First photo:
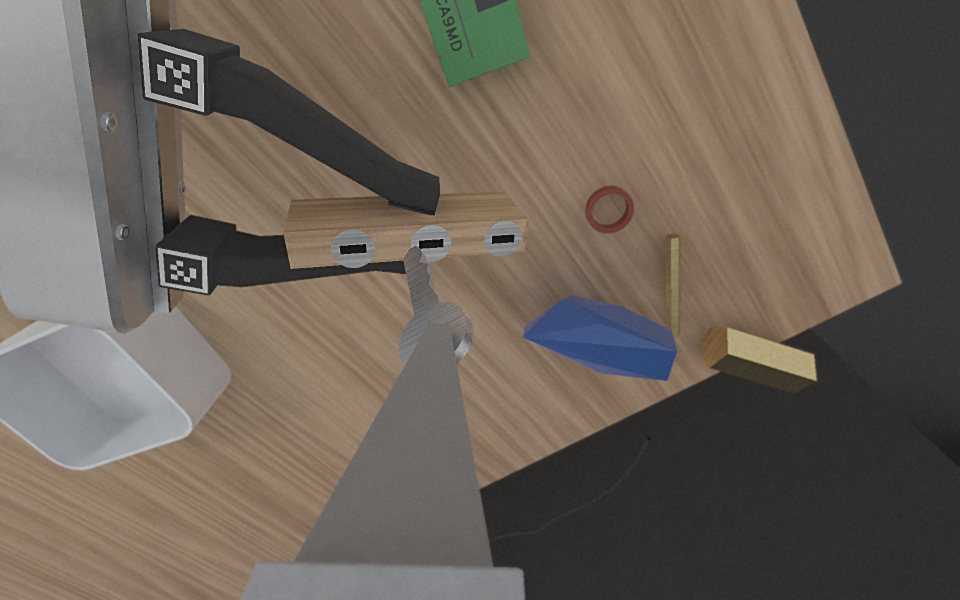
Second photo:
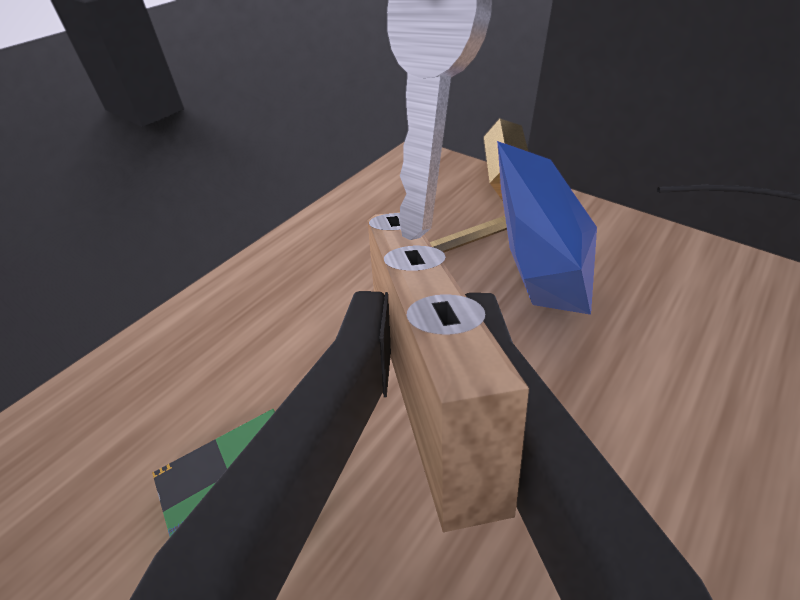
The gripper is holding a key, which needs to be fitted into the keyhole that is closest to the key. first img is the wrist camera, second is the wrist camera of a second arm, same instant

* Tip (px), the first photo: (414,250)
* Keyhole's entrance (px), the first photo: (431,243)
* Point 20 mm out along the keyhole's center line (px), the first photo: (442,272)
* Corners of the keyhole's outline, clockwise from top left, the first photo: (419,240), (443,238), (443,247), (419,248)
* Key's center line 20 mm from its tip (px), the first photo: (424,289)
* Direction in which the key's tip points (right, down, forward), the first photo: [-0.24, -0.65, 0.72]
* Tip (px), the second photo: (411,237)
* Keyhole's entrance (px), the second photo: (414,257)
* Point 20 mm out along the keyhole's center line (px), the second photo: (411,168)
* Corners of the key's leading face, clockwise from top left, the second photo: (402,236), (411,234), (419,237), (410,240)
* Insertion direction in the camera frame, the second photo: [0.05, 0.88, 0.48]
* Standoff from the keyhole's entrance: 8 mm
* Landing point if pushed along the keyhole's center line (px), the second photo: (412,270)
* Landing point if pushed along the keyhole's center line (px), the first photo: (411,240)
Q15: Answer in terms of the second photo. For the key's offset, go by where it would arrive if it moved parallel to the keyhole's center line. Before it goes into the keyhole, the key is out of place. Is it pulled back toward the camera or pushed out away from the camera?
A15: Pulled back
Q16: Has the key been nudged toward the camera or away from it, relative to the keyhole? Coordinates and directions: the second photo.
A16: Toward it
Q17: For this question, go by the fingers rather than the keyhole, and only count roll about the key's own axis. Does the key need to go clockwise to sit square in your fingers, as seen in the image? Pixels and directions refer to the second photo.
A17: Yes
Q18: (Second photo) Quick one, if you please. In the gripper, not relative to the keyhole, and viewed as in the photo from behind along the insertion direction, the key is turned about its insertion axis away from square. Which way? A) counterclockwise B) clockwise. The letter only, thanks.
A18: A
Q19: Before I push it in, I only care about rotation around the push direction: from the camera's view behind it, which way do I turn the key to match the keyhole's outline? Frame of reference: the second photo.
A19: Clockwise
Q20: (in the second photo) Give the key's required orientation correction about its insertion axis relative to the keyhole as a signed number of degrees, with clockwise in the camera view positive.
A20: 32°
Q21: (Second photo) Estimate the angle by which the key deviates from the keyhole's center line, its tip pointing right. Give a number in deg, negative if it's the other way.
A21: -8
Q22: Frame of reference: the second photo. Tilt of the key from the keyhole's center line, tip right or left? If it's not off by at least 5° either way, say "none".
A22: Left
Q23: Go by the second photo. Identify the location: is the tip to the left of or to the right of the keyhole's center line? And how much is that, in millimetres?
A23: Left, 1 mm
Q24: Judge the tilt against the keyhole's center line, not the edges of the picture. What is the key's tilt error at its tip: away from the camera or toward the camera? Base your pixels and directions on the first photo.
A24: The tip is off by 8° toward the camera.
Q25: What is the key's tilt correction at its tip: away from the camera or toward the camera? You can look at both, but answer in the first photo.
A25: The tip needs 8° away from the camera.
